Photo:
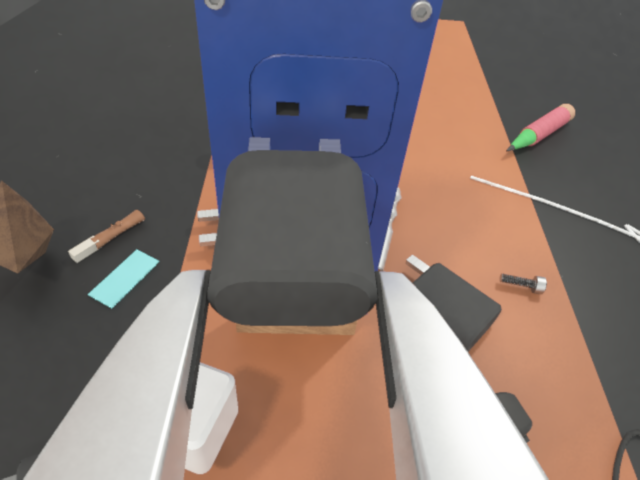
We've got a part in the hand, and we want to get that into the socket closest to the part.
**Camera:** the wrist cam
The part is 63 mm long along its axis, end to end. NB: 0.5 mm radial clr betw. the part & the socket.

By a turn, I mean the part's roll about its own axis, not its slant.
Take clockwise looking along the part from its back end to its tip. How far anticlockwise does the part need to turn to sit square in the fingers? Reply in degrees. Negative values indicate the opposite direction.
0
